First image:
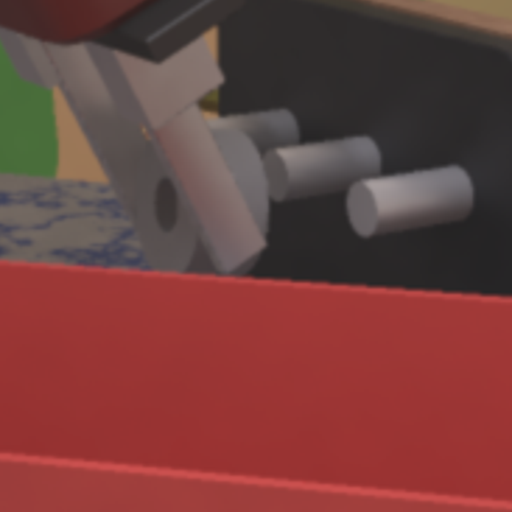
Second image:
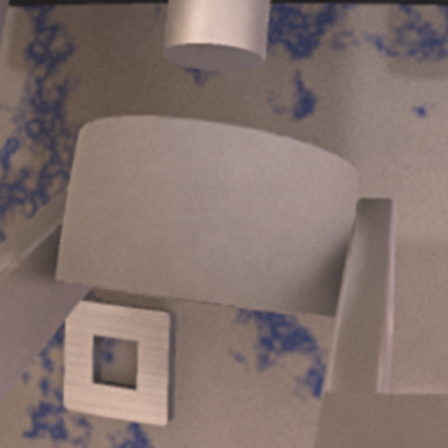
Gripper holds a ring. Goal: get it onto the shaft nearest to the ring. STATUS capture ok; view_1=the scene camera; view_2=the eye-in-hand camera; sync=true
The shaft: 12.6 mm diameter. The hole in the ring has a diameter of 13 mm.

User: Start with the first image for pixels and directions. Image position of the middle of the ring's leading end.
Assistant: [234, 202]
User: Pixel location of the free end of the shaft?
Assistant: [274, 175]
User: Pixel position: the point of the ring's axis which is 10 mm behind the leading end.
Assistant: [196, 203]
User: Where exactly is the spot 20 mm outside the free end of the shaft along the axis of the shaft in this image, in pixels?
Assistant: [202, 186]
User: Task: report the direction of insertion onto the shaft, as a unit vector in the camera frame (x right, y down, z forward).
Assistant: [0.82, -0.15, 0.55]
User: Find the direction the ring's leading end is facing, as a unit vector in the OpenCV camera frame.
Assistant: [0.85, -0.03, 0.53]
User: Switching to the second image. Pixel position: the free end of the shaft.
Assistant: [213, 58]
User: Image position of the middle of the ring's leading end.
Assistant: [218, 158]
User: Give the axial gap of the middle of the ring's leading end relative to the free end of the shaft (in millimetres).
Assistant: 11.4
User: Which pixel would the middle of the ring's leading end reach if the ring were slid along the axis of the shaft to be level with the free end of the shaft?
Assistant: [225, 69]
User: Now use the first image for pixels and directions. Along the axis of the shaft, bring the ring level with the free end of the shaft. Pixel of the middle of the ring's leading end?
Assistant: [275, 196]
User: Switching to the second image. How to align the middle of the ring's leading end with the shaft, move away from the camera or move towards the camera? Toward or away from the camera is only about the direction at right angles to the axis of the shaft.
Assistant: Towards
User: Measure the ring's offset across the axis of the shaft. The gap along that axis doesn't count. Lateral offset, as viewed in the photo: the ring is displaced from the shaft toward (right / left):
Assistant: Right
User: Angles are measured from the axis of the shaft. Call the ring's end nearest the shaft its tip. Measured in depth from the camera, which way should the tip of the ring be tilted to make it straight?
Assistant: Toward the camera
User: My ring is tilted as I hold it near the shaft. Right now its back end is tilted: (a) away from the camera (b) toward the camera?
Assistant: b
